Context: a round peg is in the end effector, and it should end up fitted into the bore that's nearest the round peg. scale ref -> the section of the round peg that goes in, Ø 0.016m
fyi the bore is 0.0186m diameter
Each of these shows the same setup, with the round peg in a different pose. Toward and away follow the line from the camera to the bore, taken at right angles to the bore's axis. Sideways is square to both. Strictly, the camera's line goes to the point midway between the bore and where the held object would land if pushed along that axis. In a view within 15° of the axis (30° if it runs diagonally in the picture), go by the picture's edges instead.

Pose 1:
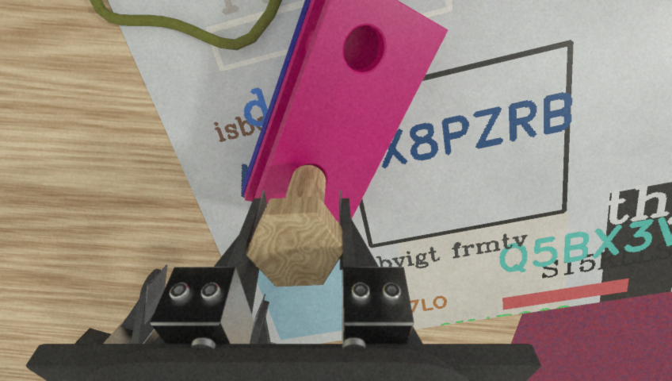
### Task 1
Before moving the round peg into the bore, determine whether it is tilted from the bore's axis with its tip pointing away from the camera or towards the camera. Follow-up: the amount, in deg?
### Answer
away, 12°
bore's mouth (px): [308, 181]
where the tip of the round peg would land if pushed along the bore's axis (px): [304, 172]

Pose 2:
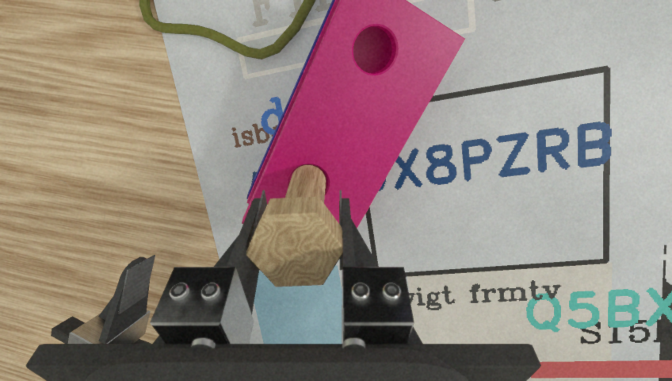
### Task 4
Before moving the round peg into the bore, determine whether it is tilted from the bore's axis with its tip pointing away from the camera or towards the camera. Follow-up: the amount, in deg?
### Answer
towards, 1°
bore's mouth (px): [309, 183]
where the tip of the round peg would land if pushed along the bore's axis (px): [308, 179]

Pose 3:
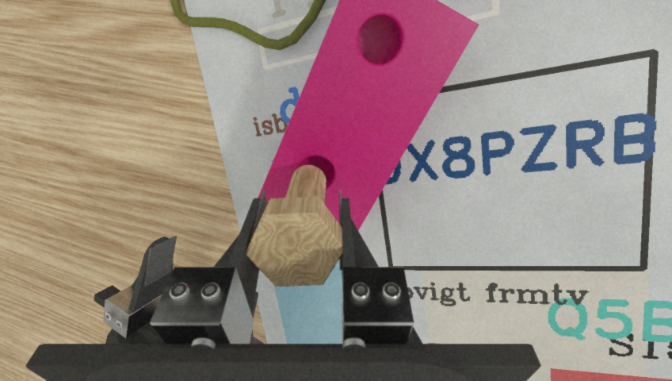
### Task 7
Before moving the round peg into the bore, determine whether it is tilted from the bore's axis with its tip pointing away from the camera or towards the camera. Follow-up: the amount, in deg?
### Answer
0°
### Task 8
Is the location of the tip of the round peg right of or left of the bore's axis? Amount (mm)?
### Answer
left, 2.7 mm
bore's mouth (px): [315, 174]
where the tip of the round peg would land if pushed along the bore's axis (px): [309, 175]

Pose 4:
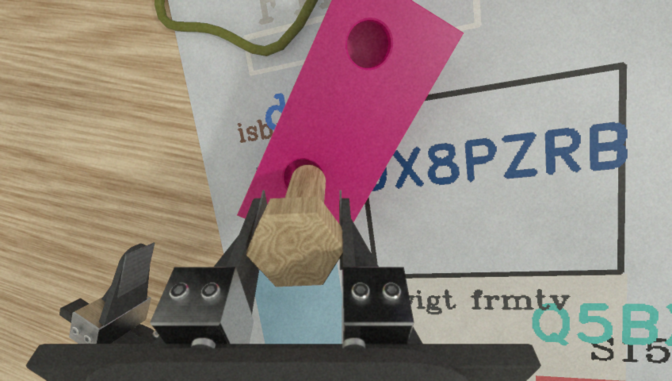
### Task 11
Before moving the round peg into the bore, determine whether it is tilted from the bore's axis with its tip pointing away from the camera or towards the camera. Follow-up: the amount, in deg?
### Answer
towards, 3°
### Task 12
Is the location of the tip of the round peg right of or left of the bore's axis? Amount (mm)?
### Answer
right, 2.7 mm
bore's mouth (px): [302, 178]
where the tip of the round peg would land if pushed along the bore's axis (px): [308, 178]

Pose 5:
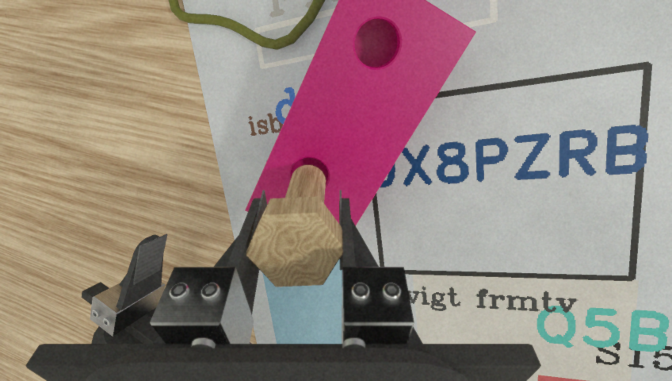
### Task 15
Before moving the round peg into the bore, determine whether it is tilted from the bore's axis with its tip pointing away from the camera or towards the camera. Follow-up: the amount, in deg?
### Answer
0°
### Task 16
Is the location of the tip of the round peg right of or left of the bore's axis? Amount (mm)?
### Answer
0.0 mm
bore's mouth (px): [309, 176]
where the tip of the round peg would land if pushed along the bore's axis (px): [309, 176]

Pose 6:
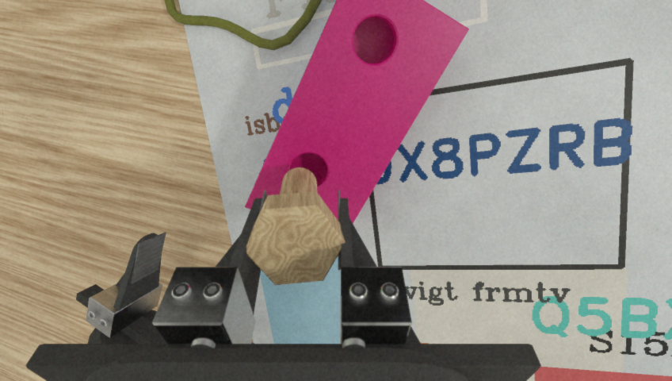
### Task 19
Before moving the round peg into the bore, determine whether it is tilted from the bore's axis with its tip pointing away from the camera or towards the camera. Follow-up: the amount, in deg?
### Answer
away, 2°
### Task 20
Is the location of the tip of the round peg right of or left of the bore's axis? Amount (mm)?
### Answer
left, 3.5 mm
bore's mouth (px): [308, 171]
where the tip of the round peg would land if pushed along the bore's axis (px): [300, 177]

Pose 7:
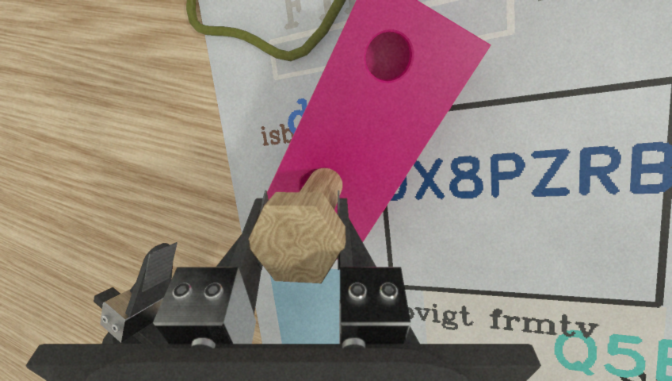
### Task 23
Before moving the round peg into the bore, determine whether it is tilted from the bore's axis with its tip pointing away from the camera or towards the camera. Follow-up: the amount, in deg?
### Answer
away, 1°
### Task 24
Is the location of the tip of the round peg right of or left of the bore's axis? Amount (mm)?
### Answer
right, 3.0 mm
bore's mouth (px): [318, 188]
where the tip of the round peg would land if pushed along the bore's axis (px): [326, 182]

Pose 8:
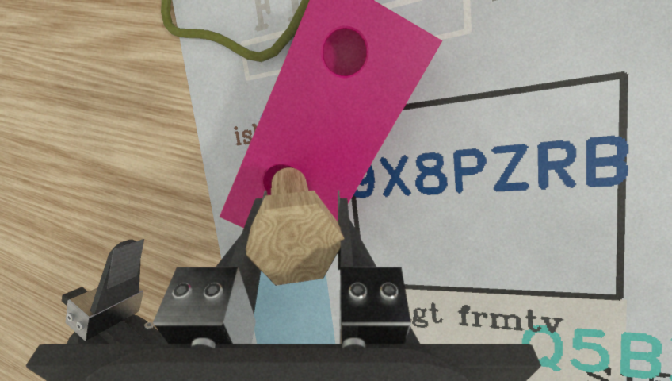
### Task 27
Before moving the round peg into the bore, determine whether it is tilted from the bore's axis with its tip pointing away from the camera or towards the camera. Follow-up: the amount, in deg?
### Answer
away, 6°
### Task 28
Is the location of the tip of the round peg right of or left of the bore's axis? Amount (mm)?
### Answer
right, 3.0 mm
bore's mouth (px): [281, 183]
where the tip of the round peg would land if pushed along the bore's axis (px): [290, 180]
